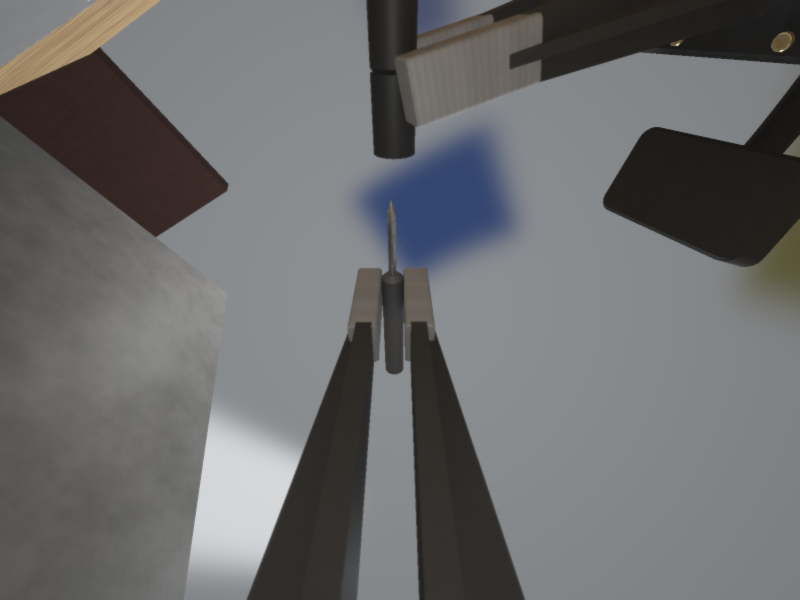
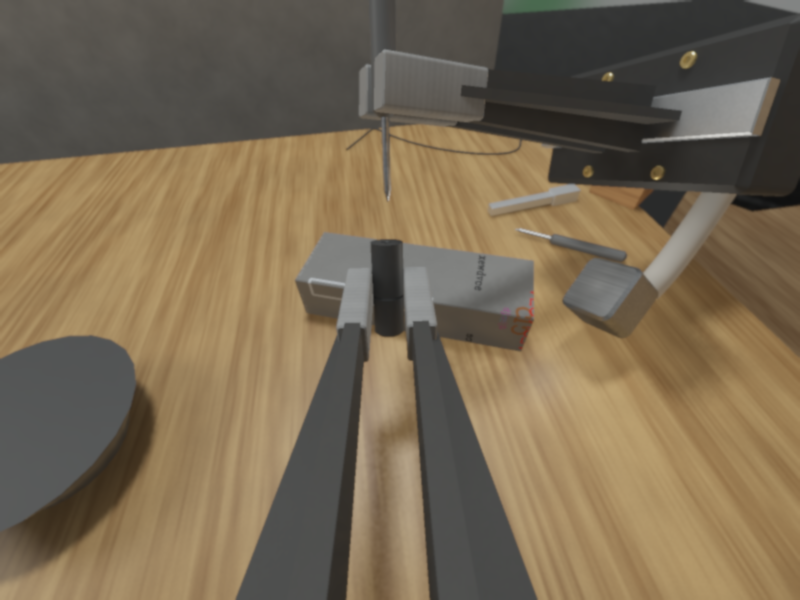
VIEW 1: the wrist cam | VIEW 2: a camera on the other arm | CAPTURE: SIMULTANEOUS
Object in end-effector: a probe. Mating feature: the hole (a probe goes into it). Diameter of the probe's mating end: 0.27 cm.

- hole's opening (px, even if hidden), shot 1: x=394, y=152
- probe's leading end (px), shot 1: x=391, y=200
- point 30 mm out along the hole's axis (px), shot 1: x=395, y=245
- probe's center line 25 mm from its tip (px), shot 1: x=392, y=269
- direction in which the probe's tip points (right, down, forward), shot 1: [0.00, -0.79, -0.61]
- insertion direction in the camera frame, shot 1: [0.00, -0.79, -0.62]
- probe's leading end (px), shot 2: x=387, y=201
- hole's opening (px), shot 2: x=386, y=241
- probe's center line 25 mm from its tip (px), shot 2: x=385, y=122
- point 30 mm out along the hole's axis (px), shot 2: x=383, y=151
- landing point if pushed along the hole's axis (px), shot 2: x=388, y=241
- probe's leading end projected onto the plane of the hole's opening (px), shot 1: x=390, y=154
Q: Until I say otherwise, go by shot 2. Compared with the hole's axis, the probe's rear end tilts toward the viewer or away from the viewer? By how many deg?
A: 0°
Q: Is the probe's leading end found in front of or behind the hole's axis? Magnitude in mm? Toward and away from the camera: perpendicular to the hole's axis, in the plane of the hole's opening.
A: 1.5 mm behind
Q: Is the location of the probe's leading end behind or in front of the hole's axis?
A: behind
